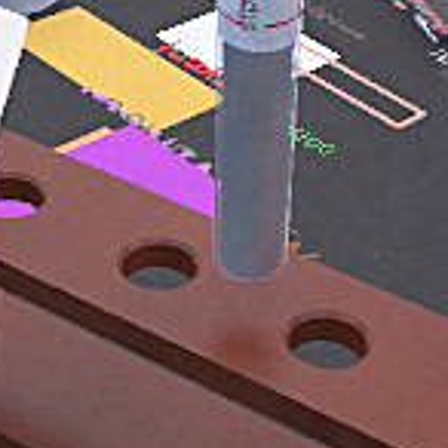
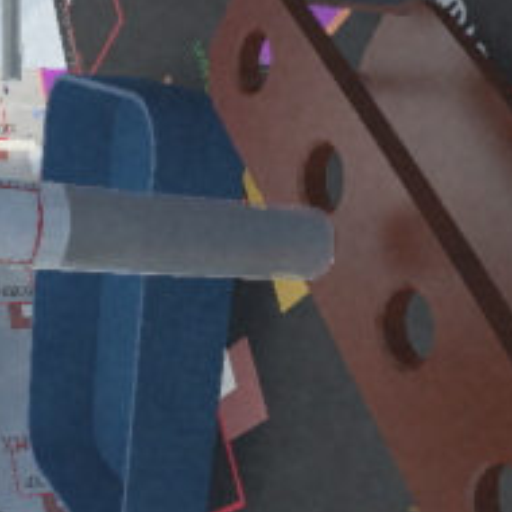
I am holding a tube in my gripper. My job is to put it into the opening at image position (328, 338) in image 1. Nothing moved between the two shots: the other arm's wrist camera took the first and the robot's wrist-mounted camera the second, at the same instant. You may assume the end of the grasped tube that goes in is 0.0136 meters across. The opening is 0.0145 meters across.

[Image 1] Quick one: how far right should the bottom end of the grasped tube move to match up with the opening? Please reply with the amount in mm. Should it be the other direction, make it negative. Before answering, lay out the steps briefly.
Tip at [249, 262], opening at [328, 338]
Gap along the axis ≈ 10.2 mm
Pushed straight in, it lands at [246, 304]
Its miss has a component of 85.2 px left
Scale that way ≈ 5.35 px/mm
Offset = 85.2 / 5.35 = 15.9 mm
So: 15.9
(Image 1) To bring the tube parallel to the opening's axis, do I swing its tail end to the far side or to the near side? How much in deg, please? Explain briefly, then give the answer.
If it were straight, the tube would be seen about 52° from end-on
It's seen about 46° from end-on
Its tail end leans 52 - 46 = 6° to the near side, so its tip points to the far side
So: far side, 6°
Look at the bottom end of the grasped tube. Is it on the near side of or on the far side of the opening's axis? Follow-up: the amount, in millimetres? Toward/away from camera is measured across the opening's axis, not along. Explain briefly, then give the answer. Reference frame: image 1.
Image 1: tip at [249, 262], opening at [328, 338]
Image 2: tip at [315, 243], opening at [319, 179]
Let g be the gap along the axis, d the offset away from image 1's camera, and s the offset to the right in image 1
s ≈ -15.9 mm
In image 1 it looks 12.0 mm out along the axis: 0.76 g + 0.65 d + 0.03 s = 12.0
In image 2 it looks 12.1 mm across the axis (down is positive): 0.94 d - 0.33 s = 12.1
Solving: g = 10.2 mm, d = 7.3 mm
So: far side, 7.3 mm
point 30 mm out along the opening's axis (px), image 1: [345, 207]
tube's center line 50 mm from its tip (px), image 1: [258, 40]
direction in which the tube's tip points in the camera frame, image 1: [-0.03, 0.75, 0.66]
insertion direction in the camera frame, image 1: [-0.07, 0.81, 0.58]
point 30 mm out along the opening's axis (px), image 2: [189, 179]
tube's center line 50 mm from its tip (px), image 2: [68, 227]
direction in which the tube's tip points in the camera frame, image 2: [0.87, 0.11, 0.49]
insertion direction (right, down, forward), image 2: [0.90, 0.02, 0.44]
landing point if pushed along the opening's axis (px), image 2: [358, 241]
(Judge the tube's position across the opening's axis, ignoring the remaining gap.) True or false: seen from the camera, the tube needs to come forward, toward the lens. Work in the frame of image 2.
False
